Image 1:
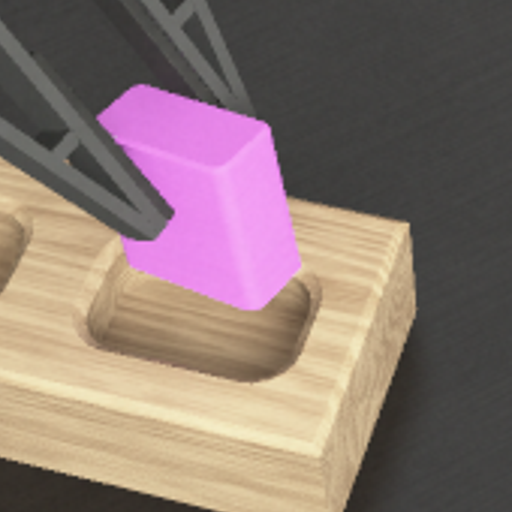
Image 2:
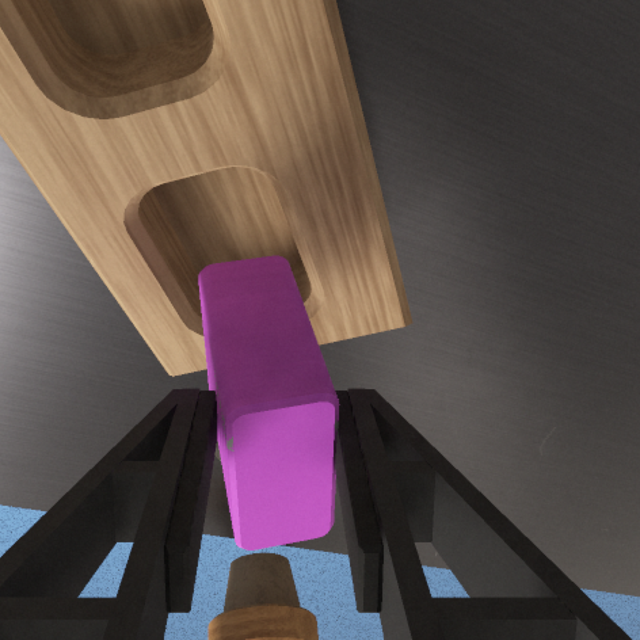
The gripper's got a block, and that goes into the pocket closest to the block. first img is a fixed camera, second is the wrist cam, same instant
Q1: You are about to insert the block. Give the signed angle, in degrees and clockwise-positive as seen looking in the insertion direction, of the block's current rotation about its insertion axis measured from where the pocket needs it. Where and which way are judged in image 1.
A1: +16°
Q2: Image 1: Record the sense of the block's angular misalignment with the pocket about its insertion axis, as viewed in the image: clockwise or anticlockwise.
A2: clockwise
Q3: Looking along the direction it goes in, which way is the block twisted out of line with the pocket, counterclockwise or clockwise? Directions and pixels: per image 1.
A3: It's twisted 16° clockwise out of line.
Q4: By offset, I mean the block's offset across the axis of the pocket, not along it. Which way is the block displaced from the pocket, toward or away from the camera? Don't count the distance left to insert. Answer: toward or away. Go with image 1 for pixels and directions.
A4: toward
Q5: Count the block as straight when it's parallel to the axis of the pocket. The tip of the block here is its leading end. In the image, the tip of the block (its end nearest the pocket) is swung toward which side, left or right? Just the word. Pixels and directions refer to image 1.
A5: right
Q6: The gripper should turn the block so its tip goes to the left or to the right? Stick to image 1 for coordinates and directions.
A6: So the tip goes to the left.
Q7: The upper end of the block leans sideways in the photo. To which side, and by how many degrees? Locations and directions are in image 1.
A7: Left, 2°
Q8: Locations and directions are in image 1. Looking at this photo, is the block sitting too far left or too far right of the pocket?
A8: It's sitting too far right.
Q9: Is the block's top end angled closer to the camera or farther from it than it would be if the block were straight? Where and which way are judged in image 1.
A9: It's angled farther from the camera.
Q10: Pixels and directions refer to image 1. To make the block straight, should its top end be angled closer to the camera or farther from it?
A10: It should be angled closer to the camera.
